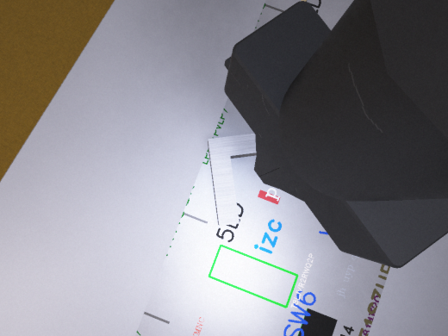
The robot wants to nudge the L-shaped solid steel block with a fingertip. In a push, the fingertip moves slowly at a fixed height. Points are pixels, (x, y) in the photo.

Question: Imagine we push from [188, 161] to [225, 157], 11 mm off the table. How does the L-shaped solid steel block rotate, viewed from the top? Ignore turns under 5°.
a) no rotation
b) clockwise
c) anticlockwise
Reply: b
